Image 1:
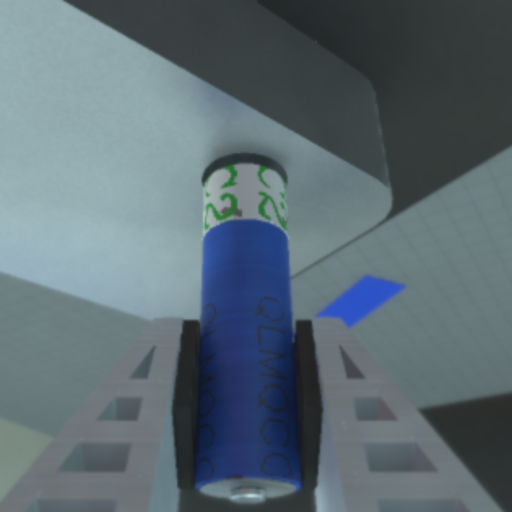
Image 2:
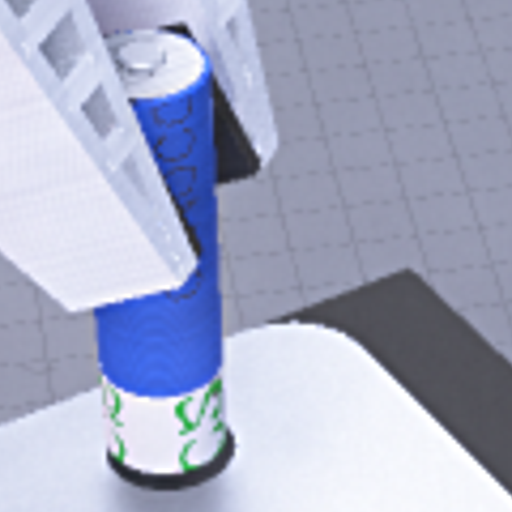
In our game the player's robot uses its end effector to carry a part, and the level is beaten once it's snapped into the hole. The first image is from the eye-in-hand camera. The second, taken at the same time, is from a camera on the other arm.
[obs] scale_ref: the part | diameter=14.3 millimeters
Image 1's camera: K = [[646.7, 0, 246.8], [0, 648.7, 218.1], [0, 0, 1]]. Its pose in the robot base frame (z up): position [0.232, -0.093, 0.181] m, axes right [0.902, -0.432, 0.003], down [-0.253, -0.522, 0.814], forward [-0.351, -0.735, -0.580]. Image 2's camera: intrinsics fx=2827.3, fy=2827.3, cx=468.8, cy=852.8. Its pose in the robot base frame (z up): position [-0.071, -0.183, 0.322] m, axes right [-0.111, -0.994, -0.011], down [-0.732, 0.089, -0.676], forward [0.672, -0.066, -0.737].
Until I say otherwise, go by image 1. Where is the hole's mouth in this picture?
[244, 181]
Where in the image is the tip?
[244, 187]
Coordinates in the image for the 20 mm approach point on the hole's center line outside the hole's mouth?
[244, 278]
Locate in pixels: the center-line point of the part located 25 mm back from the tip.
[246, 317]
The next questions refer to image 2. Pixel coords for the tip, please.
[166, 436]
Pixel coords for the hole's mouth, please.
[170, 448]
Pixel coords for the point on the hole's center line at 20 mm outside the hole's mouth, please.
[155, 310]
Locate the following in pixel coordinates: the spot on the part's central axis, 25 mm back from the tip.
[154, 260]
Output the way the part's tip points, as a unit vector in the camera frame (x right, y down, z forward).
[-0.03, 0.67, 0.74]
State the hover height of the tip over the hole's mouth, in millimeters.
2
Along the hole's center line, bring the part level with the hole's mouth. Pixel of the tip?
[167, 447]
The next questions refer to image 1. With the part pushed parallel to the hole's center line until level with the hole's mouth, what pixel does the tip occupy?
[244, 179]
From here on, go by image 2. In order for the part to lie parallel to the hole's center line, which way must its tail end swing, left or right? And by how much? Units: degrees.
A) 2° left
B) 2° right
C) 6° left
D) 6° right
A
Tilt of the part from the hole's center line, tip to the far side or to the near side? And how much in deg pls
1° to the far side
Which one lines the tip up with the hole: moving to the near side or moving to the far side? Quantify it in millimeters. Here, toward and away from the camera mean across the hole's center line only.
0 mm
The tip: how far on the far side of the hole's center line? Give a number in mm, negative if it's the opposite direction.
0
